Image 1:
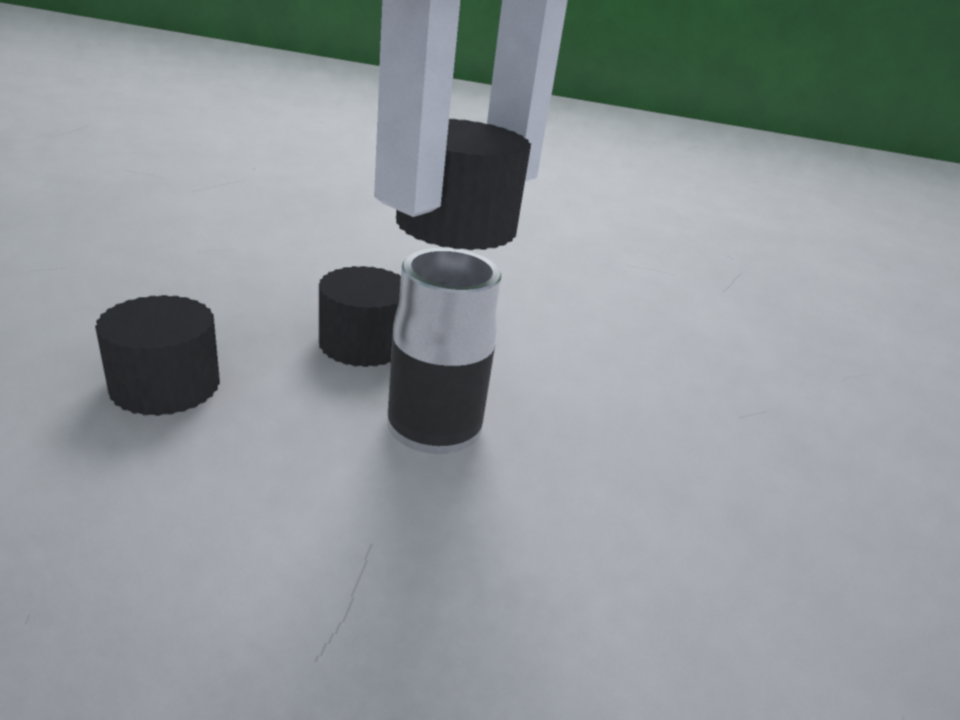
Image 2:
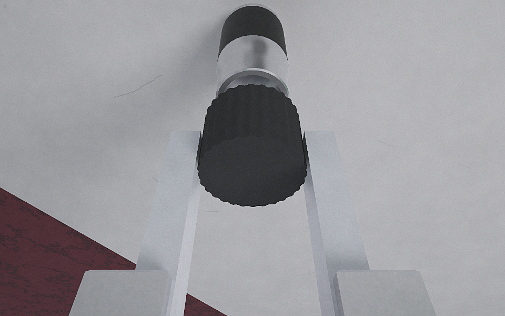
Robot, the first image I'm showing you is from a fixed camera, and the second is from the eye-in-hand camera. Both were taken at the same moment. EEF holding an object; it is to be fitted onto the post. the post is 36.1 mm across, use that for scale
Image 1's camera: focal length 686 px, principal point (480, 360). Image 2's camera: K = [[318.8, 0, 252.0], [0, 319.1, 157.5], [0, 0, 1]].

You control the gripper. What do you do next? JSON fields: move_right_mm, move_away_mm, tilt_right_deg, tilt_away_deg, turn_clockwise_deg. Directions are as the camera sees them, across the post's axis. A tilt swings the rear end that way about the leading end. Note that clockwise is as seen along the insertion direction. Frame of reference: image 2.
{"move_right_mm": 0.2, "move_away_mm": 0.0, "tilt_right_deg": 0, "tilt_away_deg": 0, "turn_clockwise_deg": 0}
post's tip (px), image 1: (452, 267)
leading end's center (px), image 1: (456, 225)
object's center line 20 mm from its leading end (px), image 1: (463, 168)
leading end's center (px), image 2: (252, 123)
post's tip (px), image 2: (252, 101)
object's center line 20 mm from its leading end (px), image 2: (252, 155)
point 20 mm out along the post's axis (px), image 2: (252, 129)
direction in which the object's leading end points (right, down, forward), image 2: [0.00, -0.73, 0.69]
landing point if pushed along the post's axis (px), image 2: (252, 101)
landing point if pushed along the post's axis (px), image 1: (451, 267)
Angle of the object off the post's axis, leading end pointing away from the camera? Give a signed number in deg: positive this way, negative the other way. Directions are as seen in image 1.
0.1
